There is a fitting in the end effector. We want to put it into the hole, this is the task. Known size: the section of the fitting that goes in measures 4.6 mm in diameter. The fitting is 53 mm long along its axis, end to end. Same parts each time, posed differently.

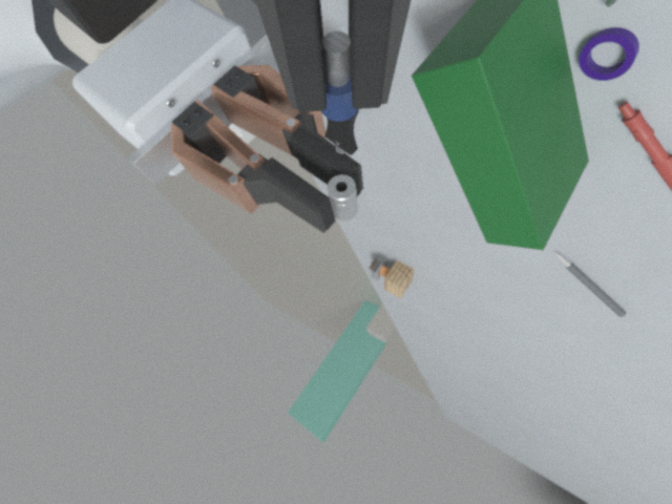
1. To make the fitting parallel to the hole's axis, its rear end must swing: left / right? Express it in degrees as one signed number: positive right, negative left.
-2.3

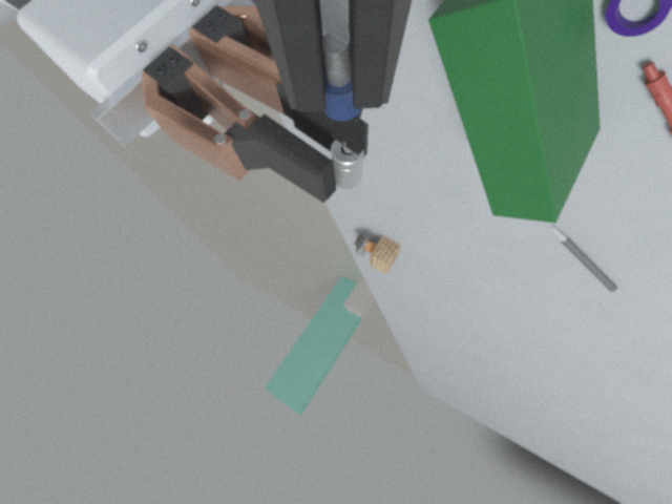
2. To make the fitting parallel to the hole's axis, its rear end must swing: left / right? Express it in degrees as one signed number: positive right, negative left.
4.6

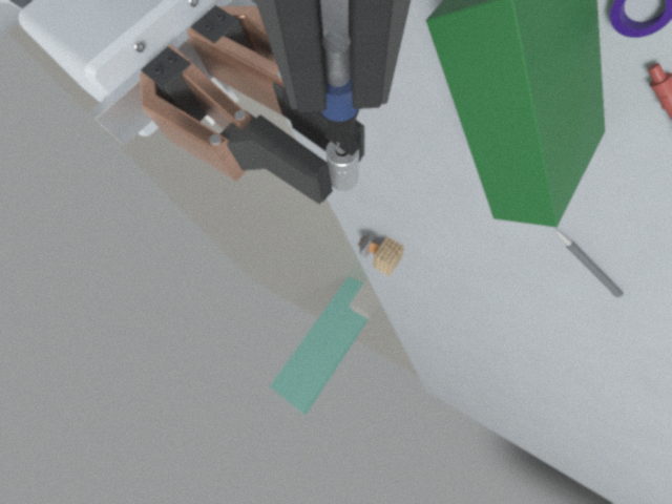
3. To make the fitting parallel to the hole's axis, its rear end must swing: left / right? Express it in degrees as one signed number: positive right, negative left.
0.2
